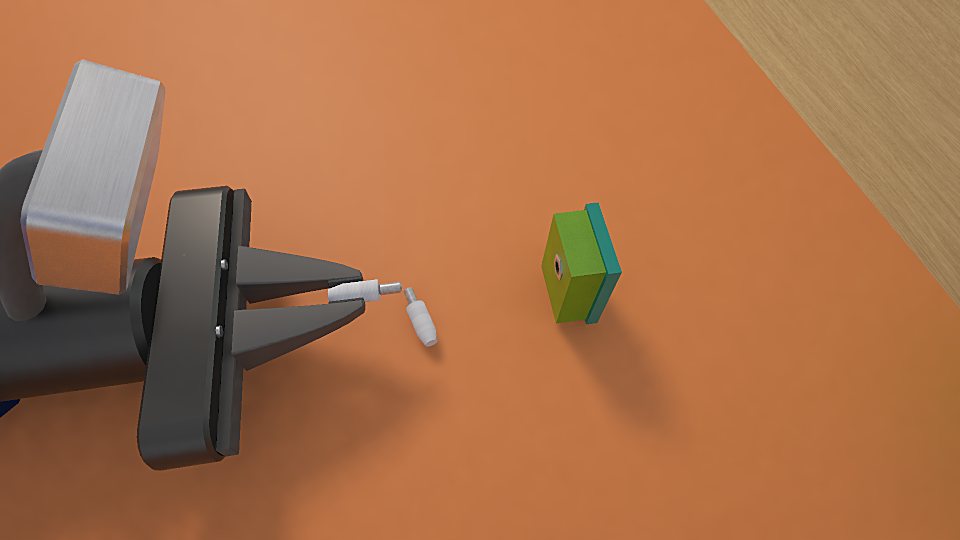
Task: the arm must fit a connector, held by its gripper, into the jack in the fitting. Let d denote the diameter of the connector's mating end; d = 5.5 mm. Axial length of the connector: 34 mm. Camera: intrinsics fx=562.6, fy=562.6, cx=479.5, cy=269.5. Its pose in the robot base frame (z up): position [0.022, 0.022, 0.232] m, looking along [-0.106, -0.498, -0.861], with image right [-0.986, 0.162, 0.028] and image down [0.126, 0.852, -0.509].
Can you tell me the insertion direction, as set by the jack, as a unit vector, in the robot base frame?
[-1.00, 0.00, 0.00]

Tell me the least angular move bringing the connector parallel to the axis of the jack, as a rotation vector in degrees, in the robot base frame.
[0, 0, 0]

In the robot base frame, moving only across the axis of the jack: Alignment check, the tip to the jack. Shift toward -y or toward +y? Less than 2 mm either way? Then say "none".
none
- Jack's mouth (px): x=557, y=267
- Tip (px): x=401, y=286
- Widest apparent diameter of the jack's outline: 12 px
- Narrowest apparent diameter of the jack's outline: 3 px
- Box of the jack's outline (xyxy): [555, 261, 558, 273]
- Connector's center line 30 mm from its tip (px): x=338, y=294
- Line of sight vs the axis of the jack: 76°
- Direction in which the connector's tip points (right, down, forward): [0.99, -0.12, 0.10]
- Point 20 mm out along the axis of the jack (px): x=517, y=272

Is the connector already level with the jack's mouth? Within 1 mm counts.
No
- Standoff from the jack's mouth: 76.9 mm
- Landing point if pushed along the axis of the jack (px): x=557, y=266
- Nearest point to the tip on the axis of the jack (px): x=401, y=287
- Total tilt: 0°
